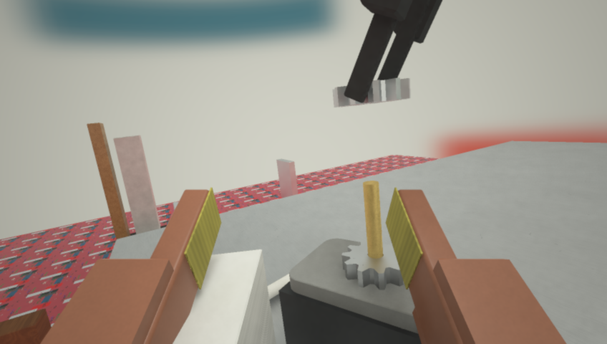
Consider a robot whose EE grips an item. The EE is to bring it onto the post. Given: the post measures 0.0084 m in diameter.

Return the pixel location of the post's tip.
(370, 182)

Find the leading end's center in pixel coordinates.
(371, 103)

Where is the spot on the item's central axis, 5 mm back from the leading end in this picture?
(370, 93)

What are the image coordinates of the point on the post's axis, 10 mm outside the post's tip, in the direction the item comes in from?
(369, 164)

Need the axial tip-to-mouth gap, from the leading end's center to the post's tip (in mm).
41

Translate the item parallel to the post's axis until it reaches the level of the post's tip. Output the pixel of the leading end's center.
(376, 181)

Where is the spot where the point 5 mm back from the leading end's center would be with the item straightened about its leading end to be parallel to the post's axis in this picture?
(370, 93)

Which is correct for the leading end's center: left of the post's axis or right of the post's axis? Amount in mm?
3 mm right

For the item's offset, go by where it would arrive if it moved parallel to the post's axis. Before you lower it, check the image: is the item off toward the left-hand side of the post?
No

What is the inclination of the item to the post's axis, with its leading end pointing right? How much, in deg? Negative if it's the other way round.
0

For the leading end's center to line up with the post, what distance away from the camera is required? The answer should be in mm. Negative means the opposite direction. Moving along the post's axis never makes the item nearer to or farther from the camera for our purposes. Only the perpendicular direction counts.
-2

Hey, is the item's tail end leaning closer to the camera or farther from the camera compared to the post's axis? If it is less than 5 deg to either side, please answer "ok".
ok
